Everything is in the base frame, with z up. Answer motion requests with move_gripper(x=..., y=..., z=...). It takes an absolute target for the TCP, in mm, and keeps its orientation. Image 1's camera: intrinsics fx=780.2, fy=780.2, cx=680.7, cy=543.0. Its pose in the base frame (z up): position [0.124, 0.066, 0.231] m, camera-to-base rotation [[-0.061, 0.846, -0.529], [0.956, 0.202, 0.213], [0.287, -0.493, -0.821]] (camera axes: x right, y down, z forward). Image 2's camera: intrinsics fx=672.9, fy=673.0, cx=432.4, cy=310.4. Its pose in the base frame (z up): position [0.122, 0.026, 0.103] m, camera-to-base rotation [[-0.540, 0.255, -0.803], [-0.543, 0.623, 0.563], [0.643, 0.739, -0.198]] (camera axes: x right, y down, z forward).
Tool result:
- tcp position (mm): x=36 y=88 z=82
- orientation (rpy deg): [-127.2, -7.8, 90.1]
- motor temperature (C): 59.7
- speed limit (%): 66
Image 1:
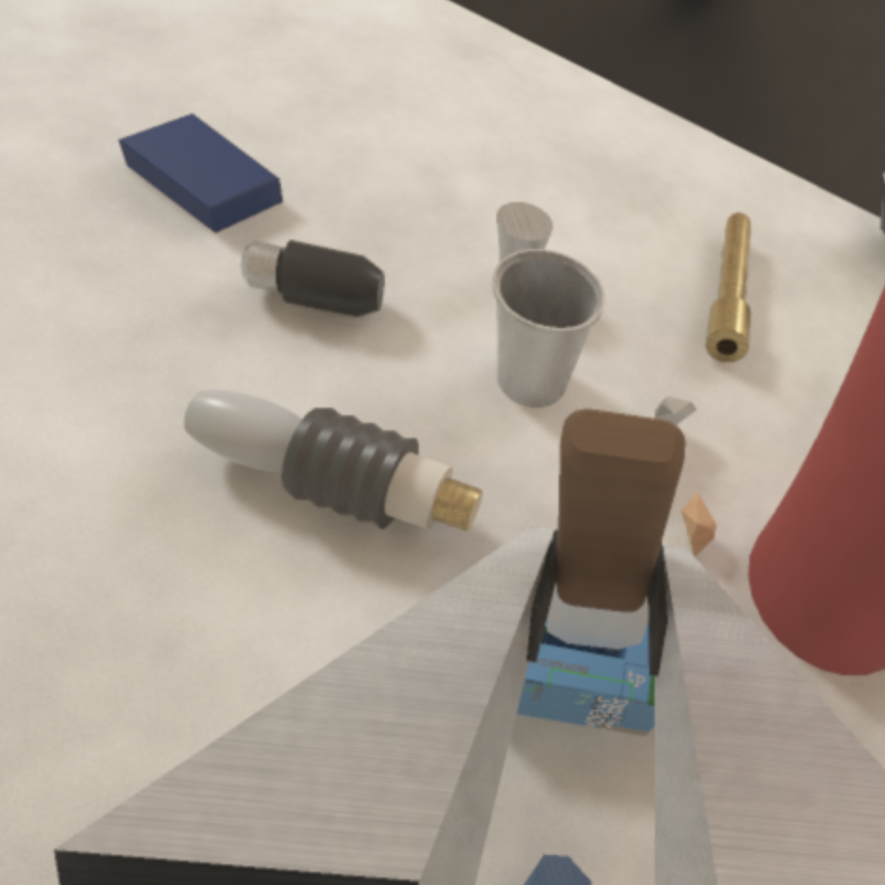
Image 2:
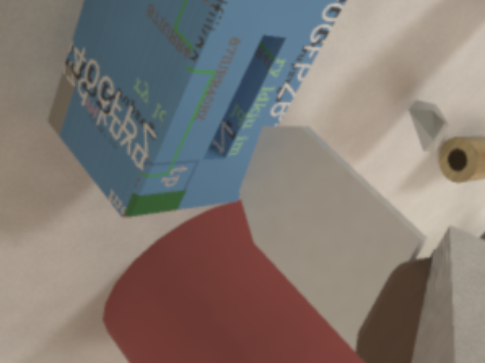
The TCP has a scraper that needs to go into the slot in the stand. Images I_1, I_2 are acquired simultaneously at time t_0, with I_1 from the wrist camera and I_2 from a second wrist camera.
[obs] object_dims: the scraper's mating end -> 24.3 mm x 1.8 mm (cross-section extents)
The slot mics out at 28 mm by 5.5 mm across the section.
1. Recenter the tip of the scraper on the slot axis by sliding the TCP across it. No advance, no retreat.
move_gripper(x=31, y=85, z=82)
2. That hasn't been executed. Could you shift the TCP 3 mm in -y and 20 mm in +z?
move_gripper(x=36, y=85, z=102)
